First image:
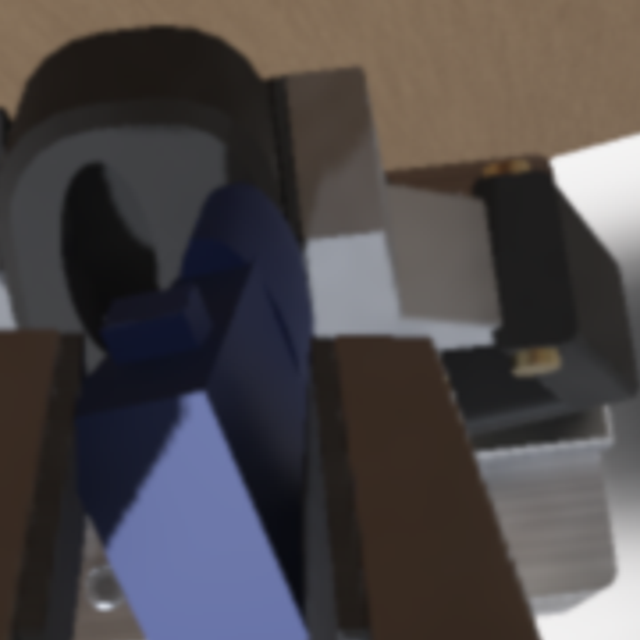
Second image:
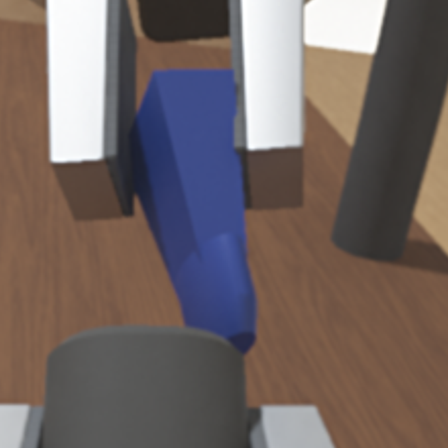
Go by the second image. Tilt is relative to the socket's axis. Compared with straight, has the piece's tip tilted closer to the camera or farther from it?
Farther from the camera.
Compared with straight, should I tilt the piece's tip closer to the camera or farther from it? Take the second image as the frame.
Closer to the camera.
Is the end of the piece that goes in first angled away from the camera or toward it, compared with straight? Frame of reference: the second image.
away
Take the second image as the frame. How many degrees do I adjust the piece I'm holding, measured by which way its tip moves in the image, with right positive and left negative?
-11°
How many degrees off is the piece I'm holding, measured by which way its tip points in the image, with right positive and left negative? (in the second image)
11°
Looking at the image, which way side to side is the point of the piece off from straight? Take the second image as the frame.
Right
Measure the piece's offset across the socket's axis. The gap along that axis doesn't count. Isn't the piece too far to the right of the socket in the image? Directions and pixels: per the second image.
Yes
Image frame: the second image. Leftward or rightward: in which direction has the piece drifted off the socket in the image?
Rightward
